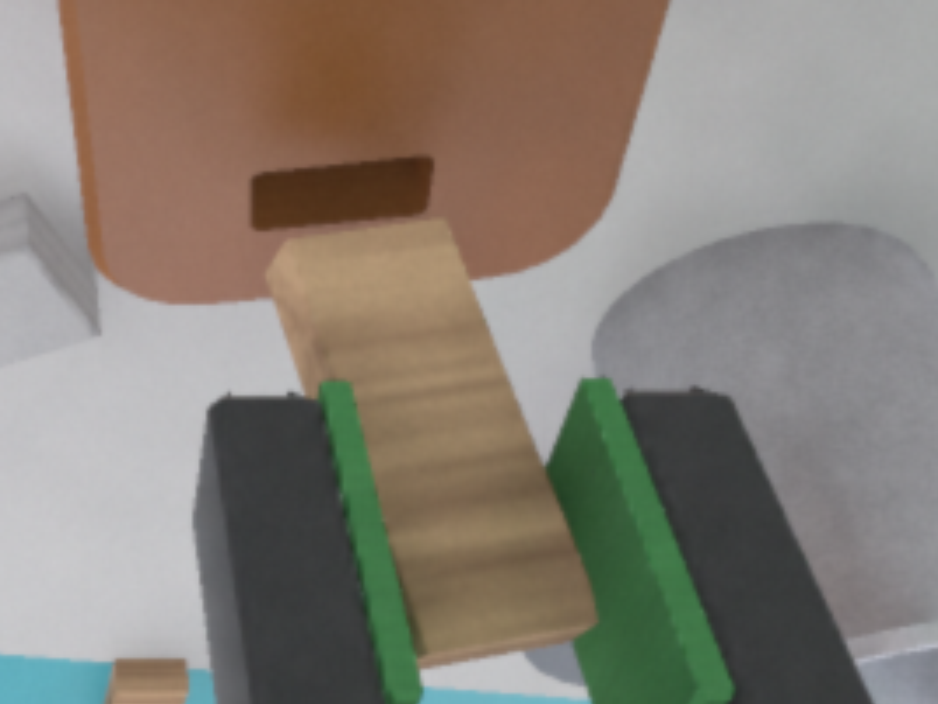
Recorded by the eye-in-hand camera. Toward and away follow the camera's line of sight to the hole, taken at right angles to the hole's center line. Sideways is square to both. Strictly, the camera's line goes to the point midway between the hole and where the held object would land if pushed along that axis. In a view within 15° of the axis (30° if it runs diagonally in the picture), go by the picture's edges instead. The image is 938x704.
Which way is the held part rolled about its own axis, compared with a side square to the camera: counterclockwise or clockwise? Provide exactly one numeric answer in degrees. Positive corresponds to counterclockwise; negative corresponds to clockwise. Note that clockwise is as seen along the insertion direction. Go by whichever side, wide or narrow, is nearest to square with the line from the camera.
-27.0
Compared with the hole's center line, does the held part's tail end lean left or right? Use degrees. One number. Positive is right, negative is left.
6.4
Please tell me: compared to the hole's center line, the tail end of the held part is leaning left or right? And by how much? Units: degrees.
6.4 degrees right
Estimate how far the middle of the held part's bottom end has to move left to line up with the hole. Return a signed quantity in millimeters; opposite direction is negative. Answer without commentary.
0.2
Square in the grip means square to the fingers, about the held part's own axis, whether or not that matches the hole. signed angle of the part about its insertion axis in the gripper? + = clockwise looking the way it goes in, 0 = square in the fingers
+7.3°
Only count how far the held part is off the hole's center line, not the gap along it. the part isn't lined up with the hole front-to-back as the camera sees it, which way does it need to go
back, away from the camera
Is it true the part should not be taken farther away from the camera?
No
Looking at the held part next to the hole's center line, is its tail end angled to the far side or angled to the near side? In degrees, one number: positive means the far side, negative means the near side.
14.8
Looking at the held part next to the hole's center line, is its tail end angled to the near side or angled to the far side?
far side
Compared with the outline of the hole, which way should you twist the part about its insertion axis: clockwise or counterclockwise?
Twist it counterclockwise.
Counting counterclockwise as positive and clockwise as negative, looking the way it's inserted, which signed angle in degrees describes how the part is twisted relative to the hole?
-12.7°
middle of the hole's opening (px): (339, 194)
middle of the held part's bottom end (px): (354, 247)
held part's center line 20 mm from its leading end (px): (443, 494)
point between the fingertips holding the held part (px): (442, 443)
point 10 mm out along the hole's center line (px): (362, 294)
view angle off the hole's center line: 50.5 degrees
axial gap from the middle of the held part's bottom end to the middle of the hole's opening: 6.2 mm
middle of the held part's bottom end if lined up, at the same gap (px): (353, 254)
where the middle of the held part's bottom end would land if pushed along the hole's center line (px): (340, 187)
